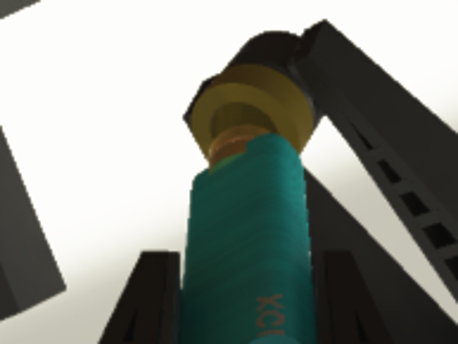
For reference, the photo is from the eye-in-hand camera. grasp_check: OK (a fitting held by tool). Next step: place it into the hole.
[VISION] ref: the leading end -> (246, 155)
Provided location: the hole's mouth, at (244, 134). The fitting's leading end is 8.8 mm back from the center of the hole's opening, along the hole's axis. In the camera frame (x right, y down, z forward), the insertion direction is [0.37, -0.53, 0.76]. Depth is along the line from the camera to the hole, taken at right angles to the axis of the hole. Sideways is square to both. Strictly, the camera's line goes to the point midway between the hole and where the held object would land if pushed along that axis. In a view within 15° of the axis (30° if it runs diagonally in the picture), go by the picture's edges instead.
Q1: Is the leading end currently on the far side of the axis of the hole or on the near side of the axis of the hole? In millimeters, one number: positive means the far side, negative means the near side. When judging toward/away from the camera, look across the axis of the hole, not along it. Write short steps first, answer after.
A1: Leading end at (246, 155), hole at (244, 134)
Gap along the axis ≈ 8.8 mm
Pushed straight in, it lands at (263, 130)
Its miss has a component of 15.0 px to the near side
Scale that way ≈ 4.21 px/mm
Offset = 15.0 / 4.21 = 3.6 mm
=> -3.6
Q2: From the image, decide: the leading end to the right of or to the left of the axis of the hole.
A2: Right
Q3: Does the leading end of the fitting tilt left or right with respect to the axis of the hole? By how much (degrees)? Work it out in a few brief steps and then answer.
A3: Leading end at (246, 155)
30 mm back along its center line: (246, 263)
If it were straight, that would be at (175, 258)
The difference has a component of 59.8 px right
At about 6.53 px/mm, that's 59.8 / 6.53 = 9.2 mm
Its tail end leans asin(9.2 / 30) = 18° that way, so its leading end points left
=> Left, 18 deg
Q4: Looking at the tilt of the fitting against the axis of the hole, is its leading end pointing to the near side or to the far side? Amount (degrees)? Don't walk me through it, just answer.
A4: Far side, 12 deg
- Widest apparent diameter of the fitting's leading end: 72 px
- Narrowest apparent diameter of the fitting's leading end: 60 px
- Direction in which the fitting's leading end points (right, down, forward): [0.01, -0.55, 0.84]
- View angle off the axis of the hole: 39 deg
